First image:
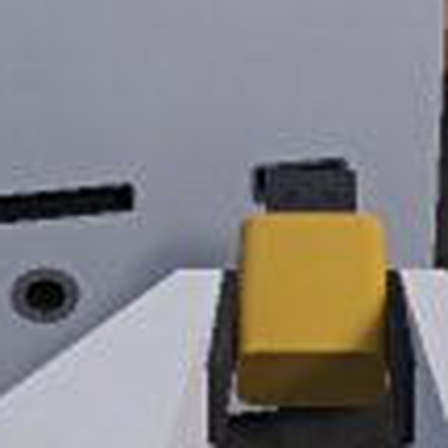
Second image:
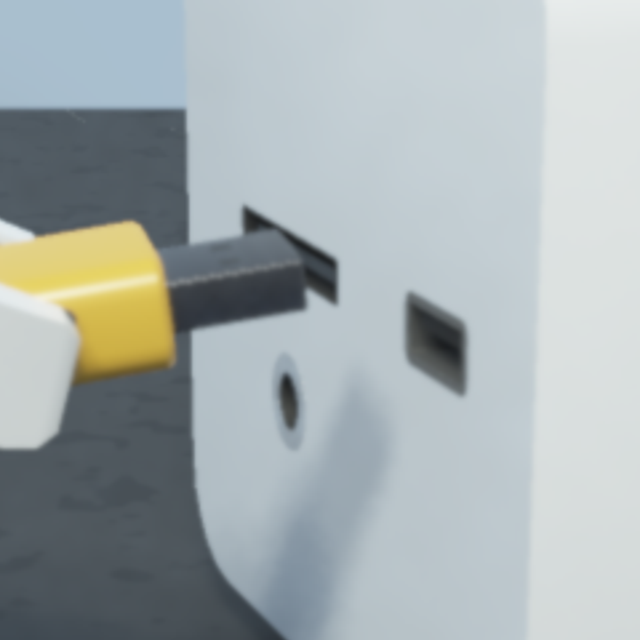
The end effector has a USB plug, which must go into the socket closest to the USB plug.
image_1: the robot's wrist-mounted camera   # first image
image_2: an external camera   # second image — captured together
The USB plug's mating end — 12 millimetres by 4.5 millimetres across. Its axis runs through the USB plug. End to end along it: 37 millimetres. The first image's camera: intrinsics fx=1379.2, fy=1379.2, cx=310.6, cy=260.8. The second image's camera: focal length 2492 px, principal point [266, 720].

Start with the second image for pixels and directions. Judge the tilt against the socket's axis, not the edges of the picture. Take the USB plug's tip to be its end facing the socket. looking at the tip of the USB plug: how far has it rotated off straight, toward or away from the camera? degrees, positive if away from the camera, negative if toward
-11.1°

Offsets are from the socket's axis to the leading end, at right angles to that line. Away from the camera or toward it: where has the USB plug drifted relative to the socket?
Toward it

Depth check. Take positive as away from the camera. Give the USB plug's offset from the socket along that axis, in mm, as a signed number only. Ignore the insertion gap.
-2

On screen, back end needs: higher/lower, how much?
Higher, 4.5°

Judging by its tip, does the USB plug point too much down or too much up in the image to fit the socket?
up
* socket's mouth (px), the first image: [299, 181]
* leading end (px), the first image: [311, 182]
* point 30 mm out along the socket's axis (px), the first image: [336, 299]
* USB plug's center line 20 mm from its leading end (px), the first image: [311, 282]
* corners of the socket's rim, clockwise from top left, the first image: [257, 170], [341, 162], [341, 191], [258, 199]
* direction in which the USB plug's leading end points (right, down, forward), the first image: [0.00, -0.66, 0.75]
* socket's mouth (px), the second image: [435, 342]
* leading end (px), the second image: [293, 268]
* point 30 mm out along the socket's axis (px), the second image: [110, 375]
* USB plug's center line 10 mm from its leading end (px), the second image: [179, 288]
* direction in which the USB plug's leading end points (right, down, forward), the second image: [0.98, -0.19, 0.10]
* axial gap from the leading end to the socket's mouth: 13 mm
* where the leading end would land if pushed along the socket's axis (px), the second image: [435, 256]
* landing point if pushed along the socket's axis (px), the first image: [295, 135]

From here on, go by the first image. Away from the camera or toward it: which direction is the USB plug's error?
Toward the camera.

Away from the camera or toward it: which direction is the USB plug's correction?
Away from the camera.
